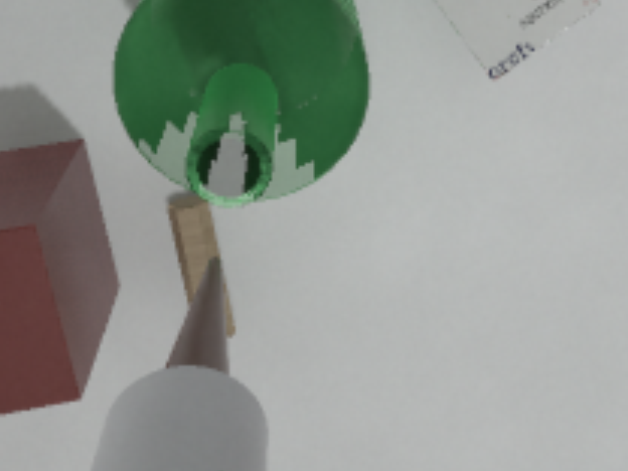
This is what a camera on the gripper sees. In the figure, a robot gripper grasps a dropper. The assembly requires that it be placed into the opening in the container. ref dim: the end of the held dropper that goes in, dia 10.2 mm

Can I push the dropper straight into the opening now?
Yes. It's lined up and straight, so push it straight in.

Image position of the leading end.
(215, 263)

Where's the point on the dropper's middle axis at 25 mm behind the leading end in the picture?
(204, 329)

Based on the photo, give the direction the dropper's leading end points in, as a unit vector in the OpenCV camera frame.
[-0.23, -0.30, 0.93]

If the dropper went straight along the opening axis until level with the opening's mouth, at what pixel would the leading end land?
(231, 169)

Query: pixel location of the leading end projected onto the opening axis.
(212, 262)

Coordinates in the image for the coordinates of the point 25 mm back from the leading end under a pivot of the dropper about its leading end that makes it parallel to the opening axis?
(204, 328)

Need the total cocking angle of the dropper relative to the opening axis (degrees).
0
